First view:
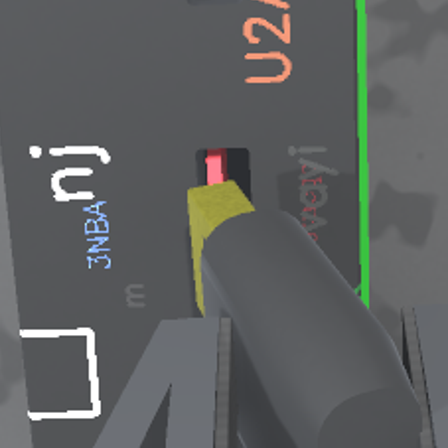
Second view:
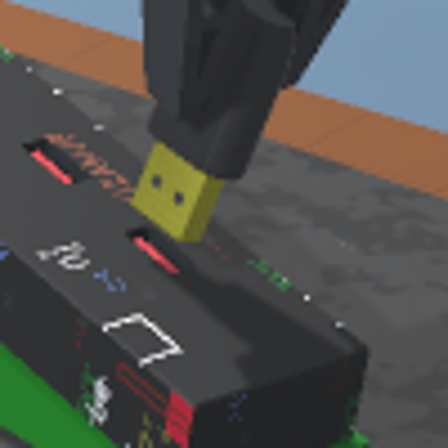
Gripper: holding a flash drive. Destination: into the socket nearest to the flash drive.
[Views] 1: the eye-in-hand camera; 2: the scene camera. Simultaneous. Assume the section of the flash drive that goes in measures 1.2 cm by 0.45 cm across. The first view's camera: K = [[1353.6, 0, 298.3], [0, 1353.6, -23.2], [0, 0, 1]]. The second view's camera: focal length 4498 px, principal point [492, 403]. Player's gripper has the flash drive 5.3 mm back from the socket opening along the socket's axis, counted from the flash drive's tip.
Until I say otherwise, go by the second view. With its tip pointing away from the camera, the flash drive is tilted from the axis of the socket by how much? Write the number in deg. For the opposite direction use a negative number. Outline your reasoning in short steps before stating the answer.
If it were straight, the flash drive would be seen about 57° from end-on
It's seen about 72° from end-on
Its rear end leans 72 - 57 = 15° further from the camera, so its tip points nearer to the camera
Answer: -15
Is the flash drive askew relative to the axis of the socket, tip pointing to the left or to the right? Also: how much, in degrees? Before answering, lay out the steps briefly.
Tip at [164, 223]
30 mm back along its center line: [237, 47]
If it were straight, that would be at [191, 54]
The difference has a component of 44.3 px to the right
At about 6.77 px/mm, that's 44.3 / 6.77 = 6.5 mm
Its rear end leans asin(6.5 / 30) = 13° that way, so its tip points to the left
Answer: Left, 13°
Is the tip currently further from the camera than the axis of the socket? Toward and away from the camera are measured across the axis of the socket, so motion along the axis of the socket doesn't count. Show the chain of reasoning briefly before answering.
The second view: tip at [164, 223], socket at [161, 249]
The first view: tip at [215, 242], socket at [225, 208]
Let g be the gap along the axis, d the offset away from the second view's camera, and s the offset to the right in the second view
s ≈ -0.1 mm
In the second view it looks 3.8 mm out along the axis: 0.84 g + 0.55 d = 3.8
In the first view it looks 3.2 mm out along the axis: 0.47 g - 0.71 d + 0.53 s = 3.2
Solving: g = 5.2 mm, d = -1.1 mm
Answer: No
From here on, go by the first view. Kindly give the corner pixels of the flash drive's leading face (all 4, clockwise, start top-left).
[186, 188], [233, 178], [242, 295], [196, 306]
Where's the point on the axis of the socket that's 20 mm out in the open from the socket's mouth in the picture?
[217, 325]
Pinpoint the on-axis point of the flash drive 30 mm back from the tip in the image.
[333, 426]
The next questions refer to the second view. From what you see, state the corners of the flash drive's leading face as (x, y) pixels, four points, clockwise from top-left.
[129, 204], [149, 205], [199, 243], [179, 242]
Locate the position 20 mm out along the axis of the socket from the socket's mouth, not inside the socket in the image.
[179, 138]
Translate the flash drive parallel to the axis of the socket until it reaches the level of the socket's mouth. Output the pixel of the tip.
[159, 252]
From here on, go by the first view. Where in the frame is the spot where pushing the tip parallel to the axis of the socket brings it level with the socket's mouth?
[217, 215]
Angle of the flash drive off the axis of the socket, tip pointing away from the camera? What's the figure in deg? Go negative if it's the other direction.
+4
